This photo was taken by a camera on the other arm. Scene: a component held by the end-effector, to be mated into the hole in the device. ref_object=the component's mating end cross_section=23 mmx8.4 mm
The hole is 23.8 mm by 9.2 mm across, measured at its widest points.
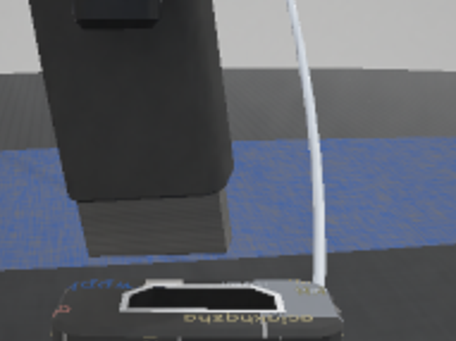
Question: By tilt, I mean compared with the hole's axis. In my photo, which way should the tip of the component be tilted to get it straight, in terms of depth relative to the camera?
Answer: Toward the camera
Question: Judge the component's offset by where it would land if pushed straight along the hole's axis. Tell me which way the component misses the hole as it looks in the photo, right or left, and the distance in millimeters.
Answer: Left, 6.5 millimeters
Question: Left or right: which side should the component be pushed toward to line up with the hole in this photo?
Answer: right
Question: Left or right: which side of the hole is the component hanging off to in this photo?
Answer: left
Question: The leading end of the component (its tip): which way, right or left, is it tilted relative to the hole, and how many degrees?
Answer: Right, 9°
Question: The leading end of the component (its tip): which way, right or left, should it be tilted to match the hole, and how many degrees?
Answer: Left, 9°
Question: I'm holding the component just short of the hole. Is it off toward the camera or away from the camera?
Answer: It's off away from the camera.
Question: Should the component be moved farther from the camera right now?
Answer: No
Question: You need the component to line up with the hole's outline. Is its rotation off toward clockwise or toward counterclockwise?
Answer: It's off toward clockwise.
